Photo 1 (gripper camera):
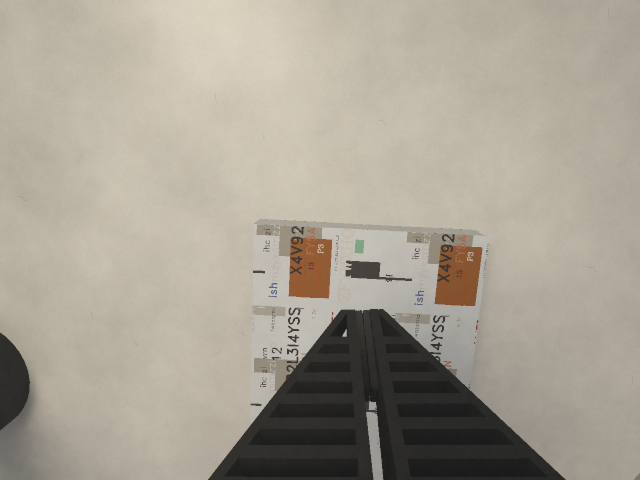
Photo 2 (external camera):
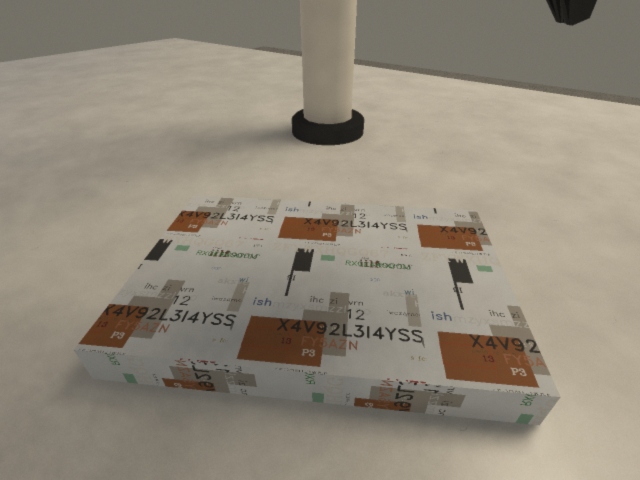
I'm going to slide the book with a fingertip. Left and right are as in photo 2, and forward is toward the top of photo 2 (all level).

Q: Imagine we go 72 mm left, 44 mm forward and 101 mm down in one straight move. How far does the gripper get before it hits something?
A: All the way
